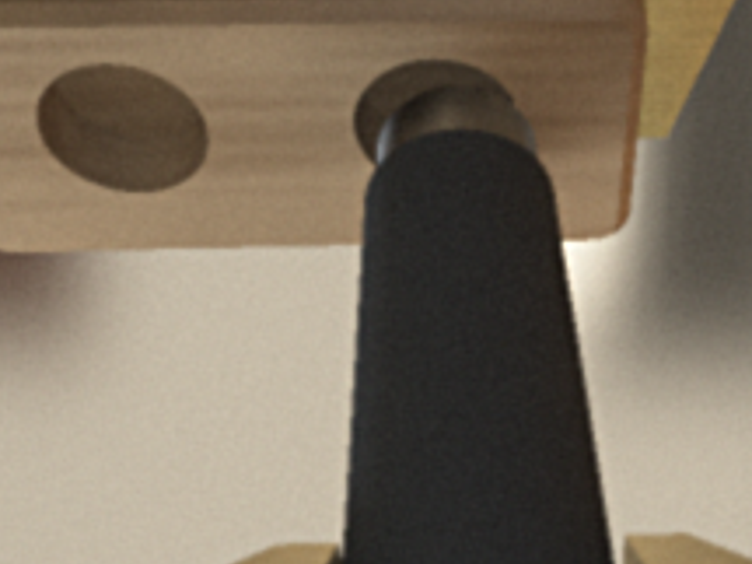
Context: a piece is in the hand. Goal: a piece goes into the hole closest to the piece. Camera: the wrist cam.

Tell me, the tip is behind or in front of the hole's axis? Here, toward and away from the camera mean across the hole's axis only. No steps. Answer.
behind

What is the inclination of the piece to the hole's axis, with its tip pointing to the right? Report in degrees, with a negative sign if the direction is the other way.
-1

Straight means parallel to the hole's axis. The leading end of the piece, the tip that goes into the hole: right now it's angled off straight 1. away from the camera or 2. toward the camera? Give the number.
1

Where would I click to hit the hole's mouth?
(436, 126)

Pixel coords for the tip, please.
(457, 147)

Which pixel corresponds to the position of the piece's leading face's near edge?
(456, 85)

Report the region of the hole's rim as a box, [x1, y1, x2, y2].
[353, 59, 518, 187]

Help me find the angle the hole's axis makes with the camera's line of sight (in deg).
42°

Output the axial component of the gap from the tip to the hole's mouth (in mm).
1.0 mm

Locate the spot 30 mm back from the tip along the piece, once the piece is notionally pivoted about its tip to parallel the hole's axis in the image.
(464, 467)

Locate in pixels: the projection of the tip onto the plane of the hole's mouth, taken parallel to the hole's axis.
(457, 138)

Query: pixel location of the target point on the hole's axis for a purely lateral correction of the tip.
(436, 135)

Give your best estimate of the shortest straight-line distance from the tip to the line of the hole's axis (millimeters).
2.0 mm

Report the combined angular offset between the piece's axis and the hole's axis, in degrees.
3°
